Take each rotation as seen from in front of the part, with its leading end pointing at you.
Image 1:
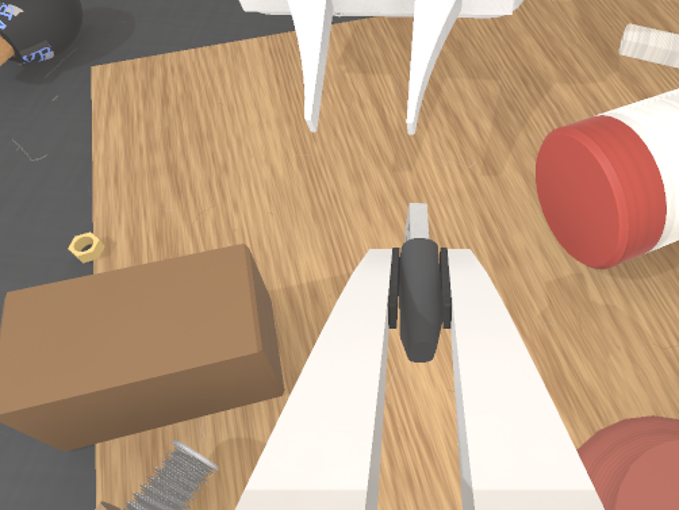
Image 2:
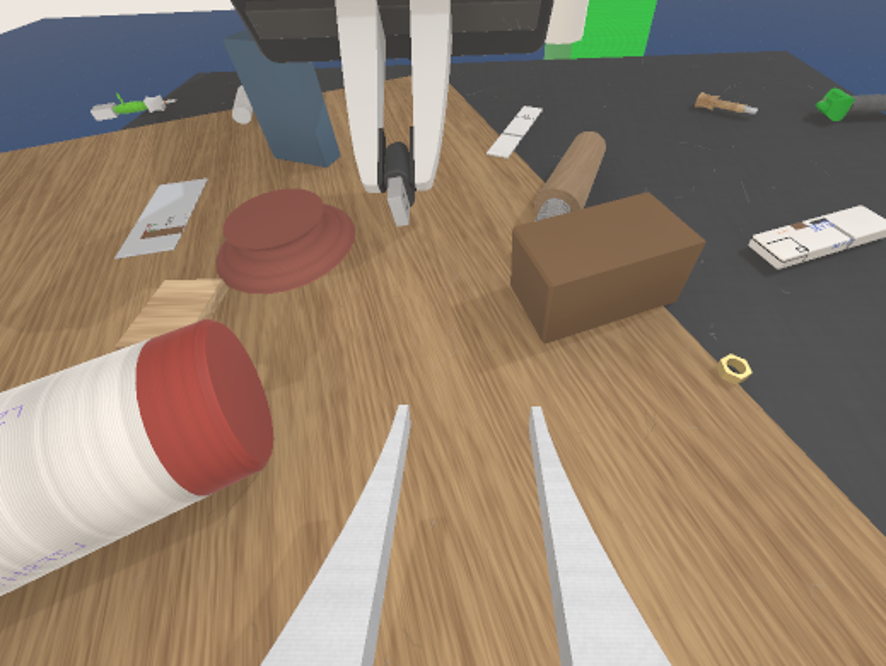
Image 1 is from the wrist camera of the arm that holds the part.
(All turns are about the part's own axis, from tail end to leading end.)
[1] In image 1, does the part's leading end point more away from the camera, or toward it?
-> Away
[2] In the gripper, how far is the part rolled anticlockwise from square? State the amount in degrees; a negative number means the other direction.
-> +6
